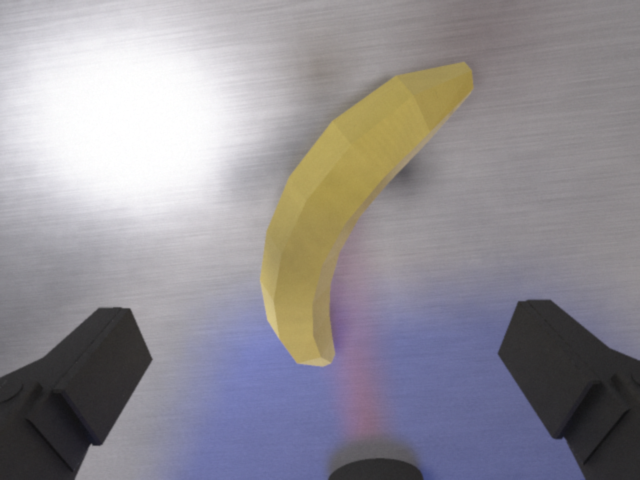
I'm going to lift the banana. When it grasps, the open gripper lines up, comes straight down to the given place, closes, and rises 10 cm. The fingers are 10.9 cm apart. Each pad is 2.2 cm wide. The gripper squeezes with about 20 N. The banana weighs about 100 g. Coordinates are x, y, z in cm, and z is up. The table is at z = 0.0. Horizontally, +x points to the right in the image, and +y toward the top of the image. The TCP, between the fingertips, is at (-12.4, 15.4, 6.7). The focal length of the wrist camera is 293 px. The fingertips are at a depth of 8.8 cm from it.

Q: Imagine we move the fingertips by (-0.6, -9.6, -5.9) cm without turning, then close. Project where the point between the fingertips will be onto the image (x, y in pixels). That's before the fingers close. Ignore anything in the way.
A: (312, 371)

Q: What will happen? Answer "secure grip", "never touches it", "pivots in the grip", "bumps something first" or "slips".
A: slips

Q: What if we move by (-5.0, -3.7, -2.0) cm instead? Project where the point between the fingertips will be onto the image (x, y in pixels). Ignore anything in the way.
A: (203, 359)

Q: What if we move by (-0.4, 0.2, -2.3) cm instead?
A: (313, 279)
